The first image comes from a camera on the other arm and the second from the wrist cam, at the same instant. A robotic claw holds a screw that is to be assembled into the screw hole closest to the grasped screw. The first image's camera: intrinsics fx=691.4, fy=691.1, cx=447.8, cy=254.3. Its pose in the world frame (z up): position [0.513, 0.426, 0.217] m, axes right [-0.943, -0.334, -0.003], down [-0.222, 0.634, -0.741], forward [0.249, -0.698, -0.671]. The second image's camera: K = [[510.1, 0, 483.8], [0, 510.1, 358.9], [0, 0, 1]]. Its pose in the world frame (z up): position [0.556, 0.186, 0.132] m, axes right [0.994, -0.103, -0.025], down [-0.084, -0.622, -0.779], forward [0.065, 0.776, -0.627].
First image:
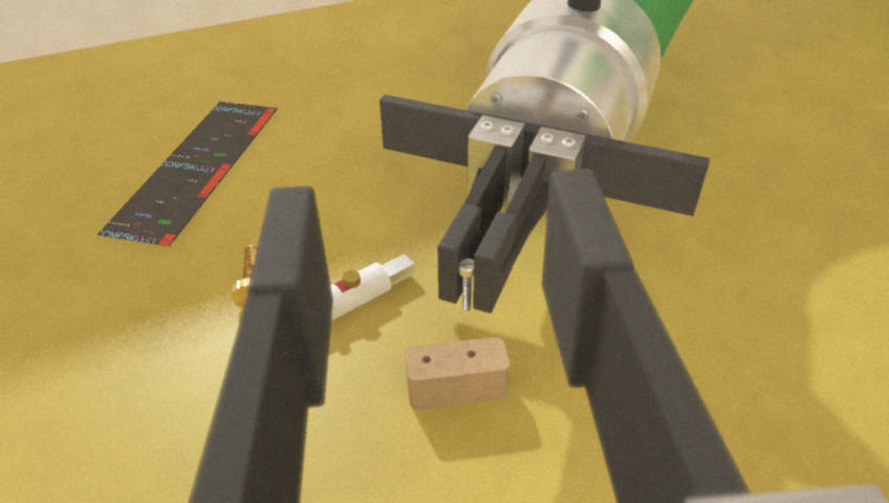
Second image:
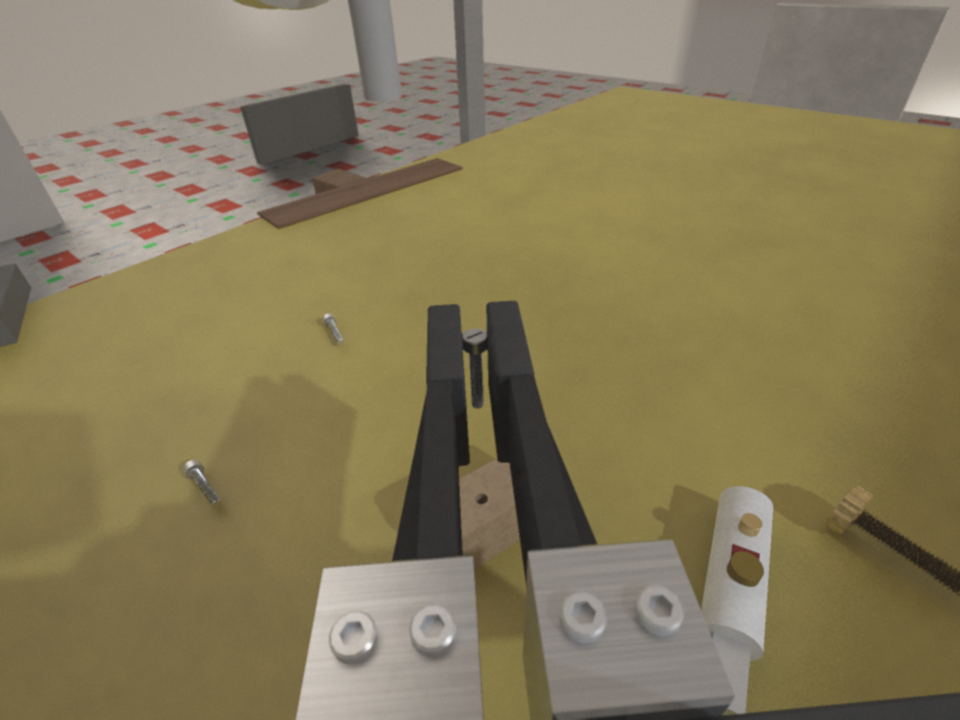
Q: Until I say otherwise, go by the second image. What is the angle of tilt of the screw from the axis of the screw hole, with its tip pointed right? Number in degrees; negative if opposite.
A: 0.0
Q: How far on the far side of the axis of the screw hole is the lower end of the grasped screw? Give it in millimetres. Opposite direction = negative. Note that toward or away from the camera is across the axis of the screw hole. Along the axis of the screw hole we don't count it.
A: 5.2
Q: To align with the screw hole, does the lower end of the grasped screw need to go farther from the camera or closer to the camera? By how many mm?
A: 5.2 mm closer
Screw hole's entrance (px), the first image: (471, 354)
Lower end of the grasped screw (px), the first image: (466, 308)
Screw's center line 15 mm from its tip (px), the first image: (467, 276)
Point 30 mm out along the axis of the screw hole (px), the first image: (472, 297)
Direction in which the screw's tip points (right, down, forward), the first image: [0.00, 0.74, 0.67]
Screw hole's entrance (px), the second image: (481, 498)
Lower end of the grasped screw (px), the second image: (477, 404)
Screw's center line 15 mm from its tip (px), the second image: (475, 355)
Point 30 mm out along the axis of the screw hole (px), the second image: (477, 419)
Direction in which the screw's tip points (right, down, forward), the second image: [0.02, 0.78, 0.63]
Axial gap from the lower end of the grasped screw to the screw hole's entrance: 29.5 mm
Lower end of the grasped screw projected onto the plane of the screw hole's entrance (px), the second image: (481, 482)
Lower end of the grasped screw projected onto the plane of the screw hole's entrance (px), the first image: (465, 364)
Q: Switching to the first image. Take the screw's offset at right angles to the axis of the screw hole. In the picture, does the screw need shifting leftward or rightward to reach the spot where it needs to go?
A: It needs shifting rightward.
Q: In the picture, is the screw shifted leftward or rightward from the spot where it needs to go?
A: It's shifted leftward.
